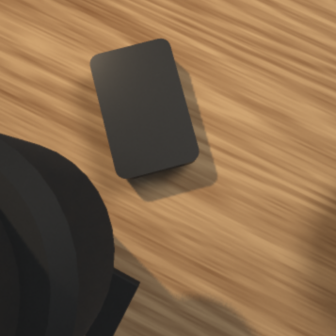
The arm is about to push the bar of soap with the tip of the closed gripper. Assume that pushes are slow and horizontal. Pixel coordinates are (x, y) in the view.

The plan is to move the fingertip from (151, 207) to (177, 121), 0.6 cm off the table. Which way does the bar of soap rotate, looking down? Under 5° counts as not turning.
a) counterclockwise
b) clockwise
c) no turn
a
